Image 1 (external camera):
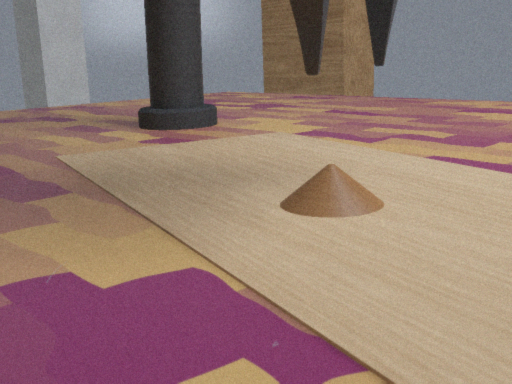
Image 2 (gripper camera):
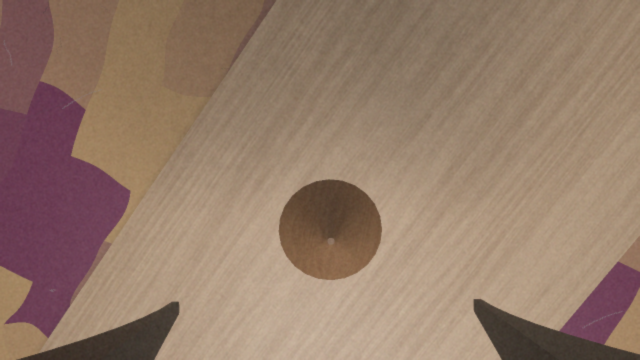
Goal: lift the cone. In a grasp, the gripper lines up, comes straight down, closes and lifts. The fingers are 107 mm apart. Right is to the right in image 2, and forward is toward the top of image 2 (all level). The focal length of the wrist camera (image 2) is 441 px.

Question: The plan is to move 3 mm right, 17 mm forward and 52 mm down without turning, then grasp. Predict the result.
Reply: It slips out of the fingers as they lift.

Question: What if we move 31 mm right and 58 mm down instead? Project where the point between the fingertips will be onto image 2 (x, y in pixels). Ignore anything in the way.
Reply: [387, 257]
